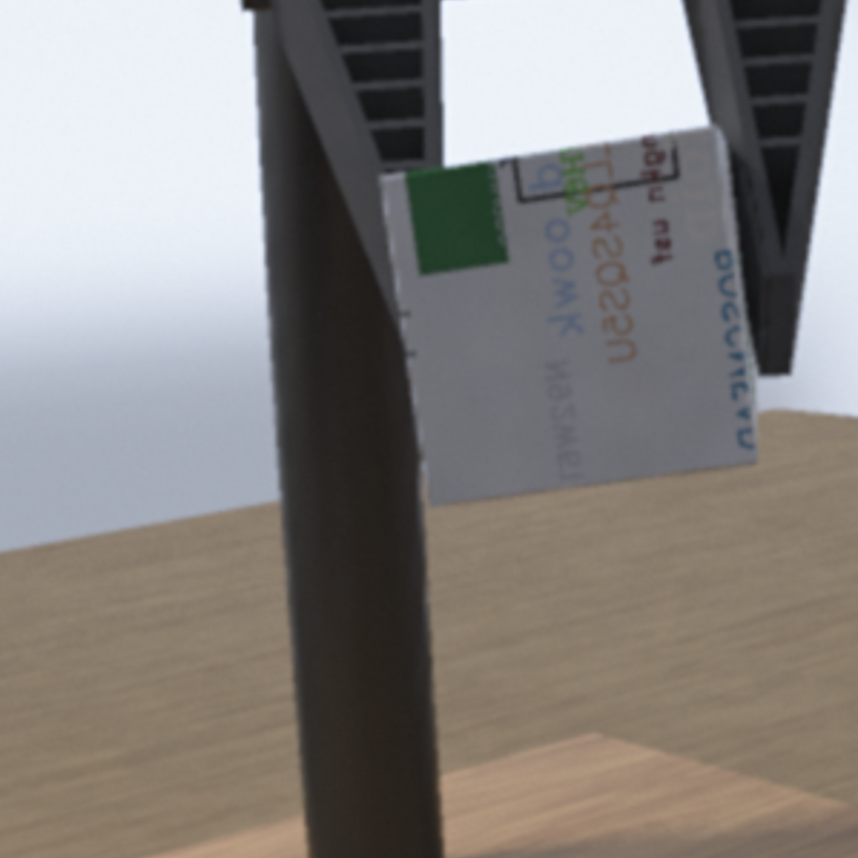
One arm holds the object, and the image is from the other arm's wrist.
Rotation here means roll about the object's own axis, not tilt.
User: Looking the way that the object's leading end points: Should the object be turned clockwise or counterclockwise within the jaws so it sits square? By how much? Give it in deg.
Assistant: Counterclockwise, 5°
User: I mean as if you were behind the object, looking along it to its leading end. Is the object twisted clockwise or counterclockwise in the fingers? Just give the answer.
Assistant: Clockwise
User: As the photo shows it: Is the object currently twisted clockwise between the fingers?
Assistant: No
